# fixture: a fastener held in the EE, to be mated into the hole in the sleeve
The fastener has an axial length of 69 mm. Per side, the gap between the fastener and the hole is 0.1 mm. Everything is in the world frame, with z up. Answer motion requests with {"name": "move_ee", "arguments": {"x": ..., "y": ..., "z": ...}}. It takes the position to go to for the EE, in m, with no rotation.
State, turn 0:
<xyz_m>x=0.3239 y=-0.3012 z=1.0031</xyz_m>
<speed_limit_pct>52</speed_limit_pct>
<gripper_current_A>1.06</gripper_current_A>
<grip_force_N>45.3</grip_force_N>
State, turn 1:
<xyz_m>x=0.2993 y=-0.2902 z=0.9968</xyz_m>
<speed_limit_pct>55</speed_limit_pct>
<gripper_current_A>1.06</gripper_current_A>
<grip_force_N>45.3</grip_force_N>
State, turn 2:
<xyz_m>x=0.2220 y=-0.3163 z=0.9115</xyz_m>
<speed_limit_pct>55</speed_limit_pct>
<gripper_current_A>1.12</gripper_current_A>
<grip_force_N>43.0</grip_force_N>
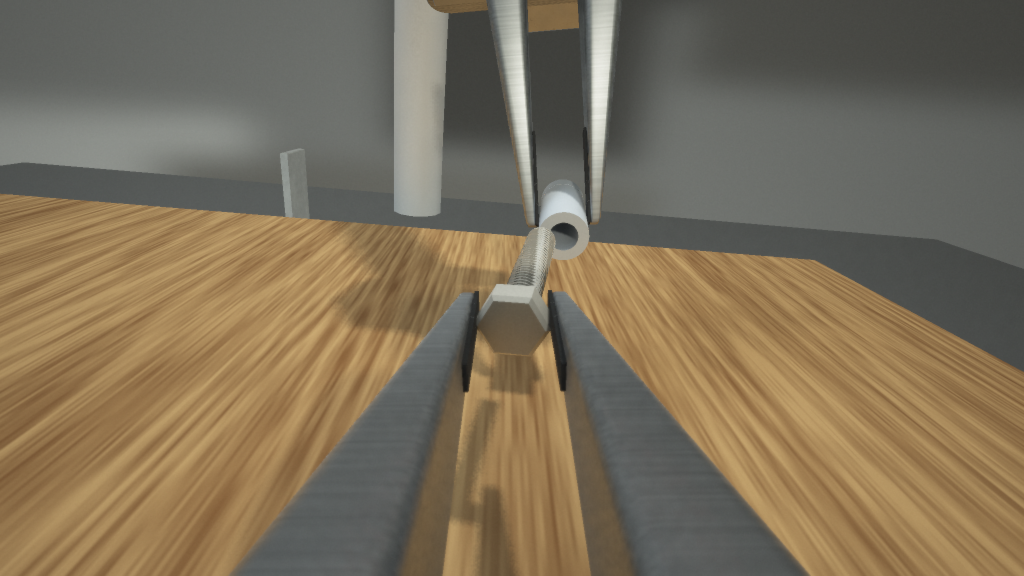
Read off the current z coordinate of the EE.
0.9115
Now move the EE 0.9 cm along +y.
{"name": "move_ee", "arguments": {"x": 0.2220, "y": -0.3073, "z": 0.9115}}
